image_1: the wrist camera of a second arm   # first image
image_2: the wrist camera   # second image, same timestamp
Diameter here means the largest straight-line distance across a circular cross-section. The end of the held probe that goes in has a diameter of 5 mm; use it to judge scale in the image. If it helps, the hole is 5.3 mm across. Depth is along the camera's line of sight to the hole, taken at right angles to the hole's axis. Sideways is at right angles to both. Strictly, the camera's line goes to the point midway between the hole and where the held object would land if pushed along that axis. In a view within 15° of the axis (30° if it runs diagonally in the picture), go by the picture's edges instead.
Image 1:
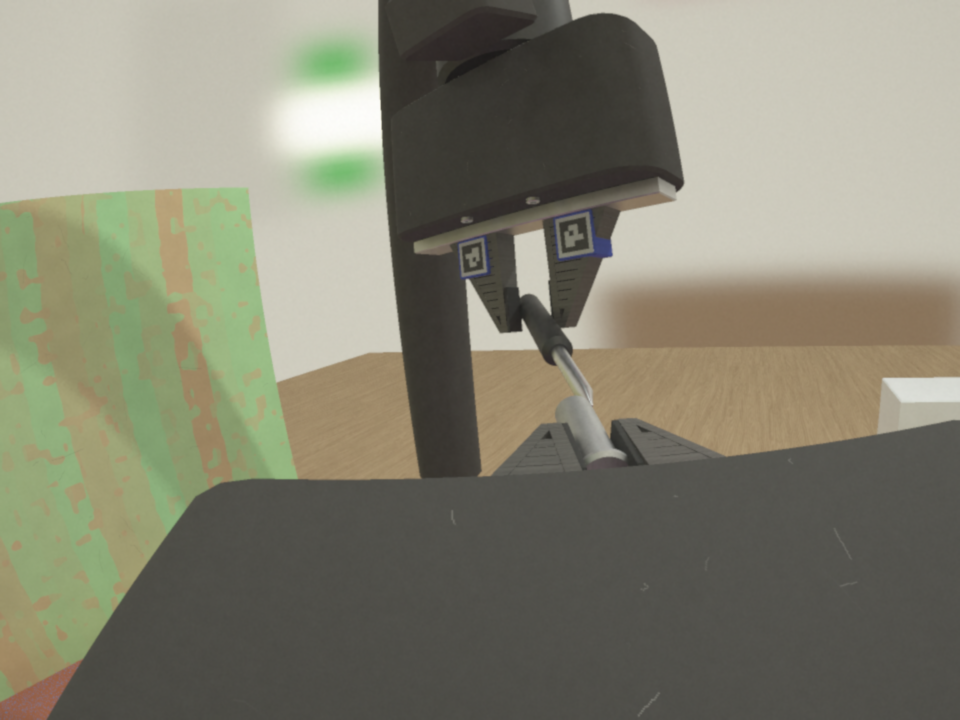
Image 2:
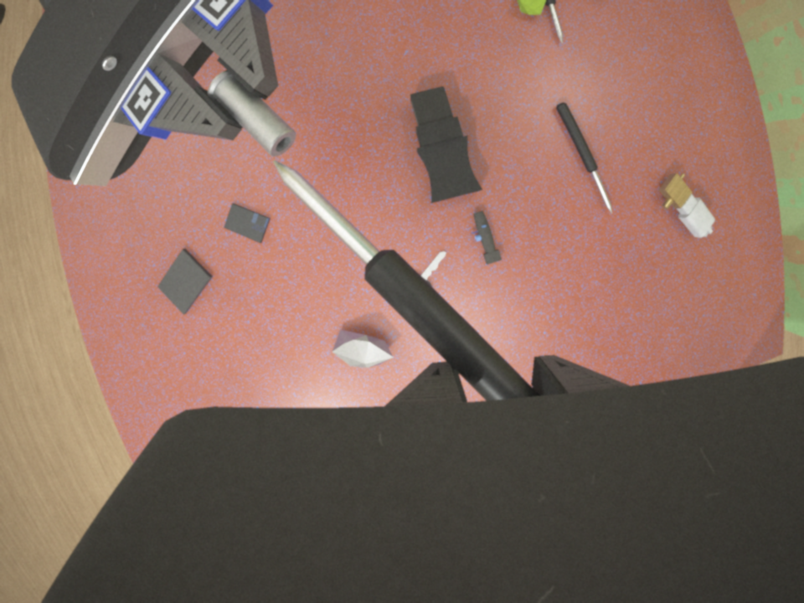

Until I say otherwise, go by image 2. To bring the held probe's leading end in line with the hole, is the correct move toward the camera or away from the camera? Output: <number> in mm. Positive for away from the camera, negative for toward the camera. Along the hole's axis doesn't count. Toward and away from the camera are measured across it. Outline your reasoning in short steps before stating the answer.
Image 2: tip at x=274, y=161, hole at x=283, y=144
Image 1: tip at x=591, y=406, hole at x=573, y=412
Let g be the gap along the axis, d the offset away from image 2's camera, and s the offset to the right in image 2
s ≈ -5.1 mm
In image 2 it looks 1.6 mm out along the axis: 0.88 g + 0.48 d + 0.01 s = 1.6
In image 1 it looks -0.6 mm out along the axis: 0.47 g - 0.86 d + 0.19 s = -0.6
Solving: g = 1.6 mm, d = 0.5 mm
=> -0.5
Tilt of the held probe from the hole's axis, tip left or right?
left
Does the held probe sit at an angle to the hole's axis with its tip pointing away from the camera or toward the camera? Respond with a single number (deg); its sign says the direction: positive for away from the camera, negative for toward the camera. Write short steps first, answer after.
If it were straight, the held probe would be seen about 62° from end-on
It's seen about 60° from end-on
Its back end leans 62 - 60 = 2° toward the camera, so its tip points away from the camera
=> 2
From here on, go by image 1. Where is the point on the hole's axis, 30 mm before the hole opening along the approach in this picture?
x=553, y=370
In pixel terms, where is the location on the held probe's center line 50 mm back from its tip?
x=552, y=343
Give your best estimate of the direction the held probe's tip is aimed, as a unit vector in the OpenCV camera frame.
[0.07, 0.35, -0.93]
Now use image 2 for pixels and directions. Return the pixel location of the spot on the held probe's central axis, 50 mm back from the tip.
x=402, y=287
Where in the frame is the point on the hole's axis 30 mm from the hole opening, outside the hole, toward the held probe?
x=355, y=217
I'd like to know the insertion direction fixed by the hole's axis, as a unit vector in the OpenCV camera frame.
[-0.69, -0.72, 0.04]
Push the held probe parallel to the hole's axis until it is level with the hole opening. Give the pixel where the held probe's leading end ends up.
x=270, y=157
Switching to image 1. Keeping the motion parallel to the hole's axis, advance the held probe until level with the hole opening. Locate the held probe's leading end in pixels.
x=593, y=408
